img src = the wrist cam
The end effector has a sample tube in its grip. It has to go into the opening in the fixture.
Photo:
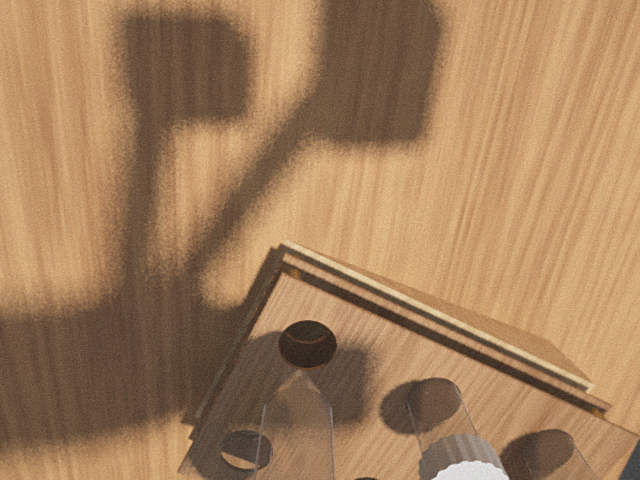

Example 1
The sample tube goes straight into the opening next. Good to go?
Not yet. Move the sample tube 2.1 mm right. Then push it straight in.
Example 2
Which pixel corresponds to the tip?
[299, 376]
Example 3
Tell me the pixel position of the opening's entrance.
[307, 346]
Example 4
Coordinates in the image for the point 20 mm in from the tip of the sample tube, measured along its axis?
[296, 430]
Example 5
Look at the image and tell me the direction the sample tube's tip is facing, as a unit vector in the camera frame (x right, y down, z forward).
[-0.01, -0.36, 0.93]
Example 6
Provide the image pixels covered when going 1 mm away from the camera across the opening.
2.9
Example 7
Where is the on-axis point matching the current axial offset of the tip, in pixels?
[307, 375]
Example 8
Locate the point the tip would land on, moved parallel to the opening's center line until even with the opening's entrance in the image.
[300, 347]
